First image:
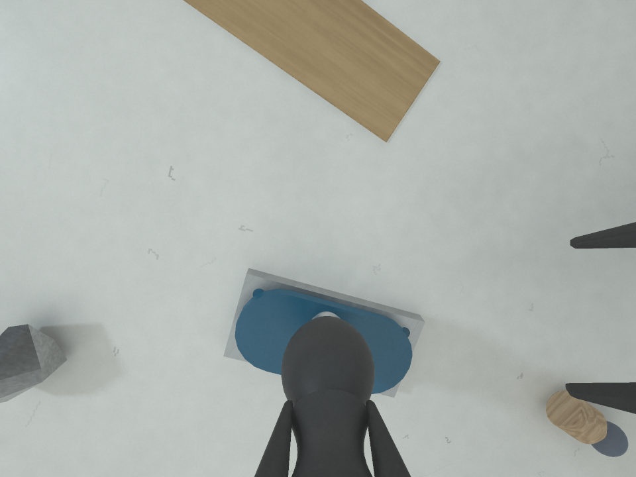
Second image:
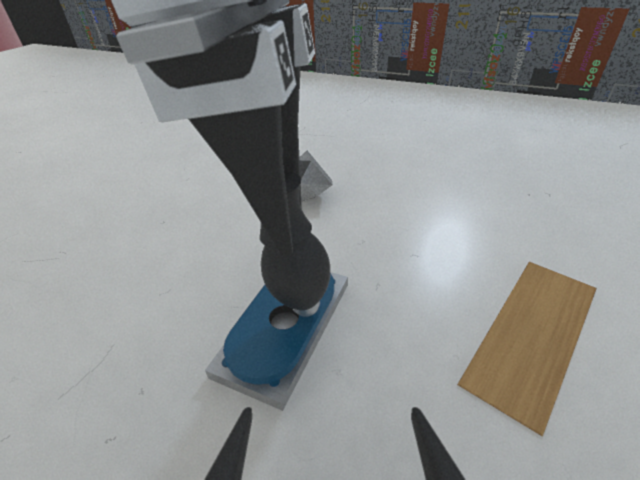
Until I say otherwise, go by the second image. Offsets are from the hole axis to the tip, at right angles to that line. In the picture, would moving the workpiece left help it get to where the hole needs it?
Yes

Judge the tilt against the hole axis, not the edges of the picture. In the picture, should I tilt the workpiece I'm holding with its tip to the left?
Yes

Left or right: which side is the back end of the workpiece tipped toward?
Left

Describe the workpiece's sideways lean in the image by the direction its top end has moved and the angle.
Left, 8°

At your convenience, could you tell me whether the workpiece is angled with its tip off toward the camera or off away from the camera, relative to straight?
Toward

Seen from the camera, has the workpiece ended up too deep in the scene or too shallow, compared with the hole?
Too deep
